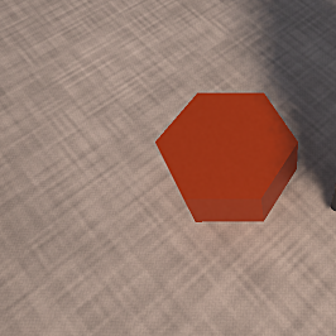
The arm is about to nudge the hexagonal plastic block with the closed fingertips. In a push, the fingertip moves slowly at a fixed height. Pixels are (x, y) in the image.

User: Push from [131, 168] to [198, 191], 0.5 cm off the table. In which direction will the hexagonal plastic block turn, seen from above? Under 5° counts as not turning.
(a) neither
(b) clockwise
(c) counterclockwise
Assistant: c
